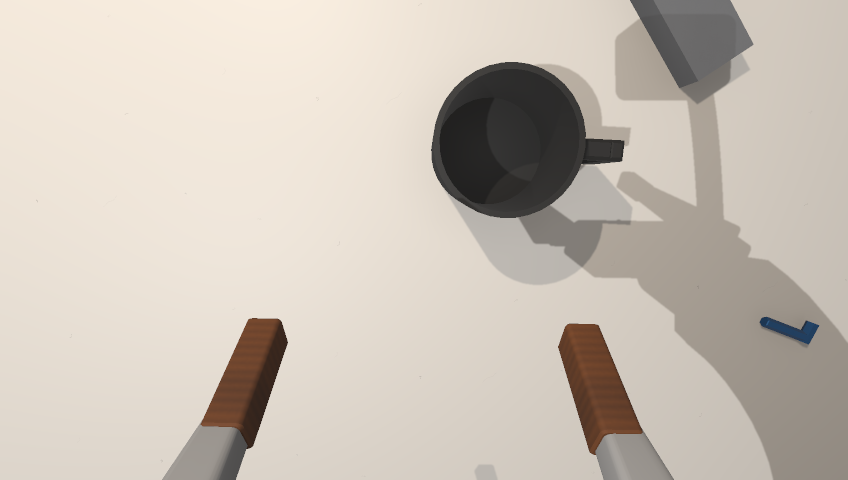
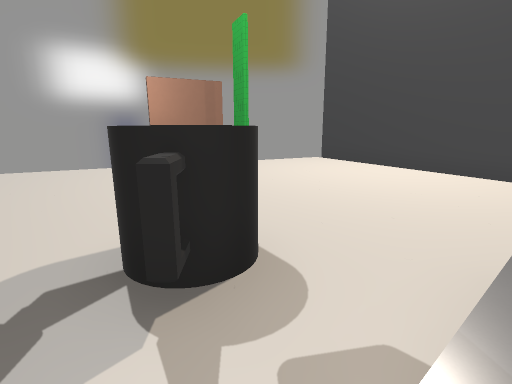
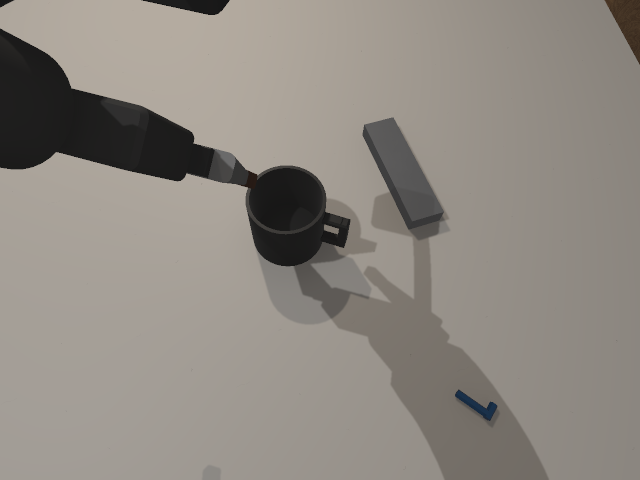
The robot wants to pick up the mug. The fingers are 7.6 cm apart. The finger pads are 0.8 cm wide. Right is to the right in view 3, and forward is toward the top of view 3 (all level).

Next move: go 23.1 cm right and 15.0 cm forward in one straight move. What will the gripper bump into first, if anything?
Nothing
